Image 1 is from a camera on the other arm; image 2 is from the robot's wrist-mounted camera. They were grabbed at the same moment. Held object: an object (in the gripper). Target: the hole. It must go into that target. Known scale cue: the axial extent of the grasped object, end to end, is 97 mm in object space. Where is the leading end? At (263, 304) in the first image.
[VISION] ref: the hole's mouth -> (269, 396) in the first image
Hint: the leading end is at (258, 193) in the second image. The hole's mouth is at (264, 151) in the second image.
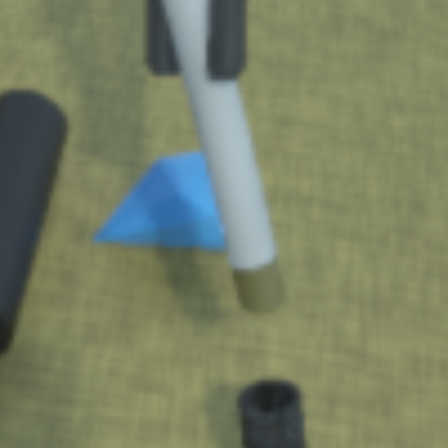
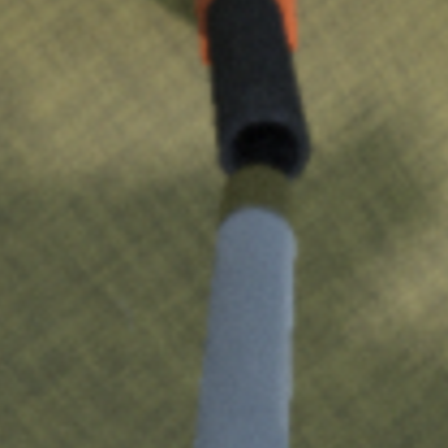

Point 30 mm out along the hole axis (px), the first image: (254, 250)
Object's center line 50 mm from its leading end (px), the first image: (198, 36)
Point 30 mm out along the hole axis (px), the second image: (286, 292)
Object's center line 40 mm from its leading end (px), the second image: (242, 432)
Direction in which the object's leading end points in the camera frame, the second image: [0.05, -0.51, 0.86]
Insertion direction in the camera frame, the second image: [-0.06, -0.50, 0.87]
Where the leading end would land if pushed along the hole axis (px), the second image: (248, 123)
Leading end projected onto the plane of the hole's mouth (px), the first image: (271, 381)
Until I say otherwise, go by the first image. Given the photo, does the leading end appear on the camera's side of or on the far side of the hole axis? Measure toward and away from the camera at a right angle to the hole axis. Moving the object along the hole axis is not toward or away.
Far side
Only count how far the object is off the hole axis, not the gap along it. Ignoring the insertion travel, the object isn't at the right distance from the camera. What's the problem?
It's too far from the camera.
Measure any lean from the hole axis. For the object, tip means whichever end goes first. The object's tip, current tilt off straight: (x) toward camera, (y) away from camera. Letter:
x
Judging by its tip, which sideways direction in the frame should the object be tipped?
Left
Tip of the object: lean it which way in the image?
Left
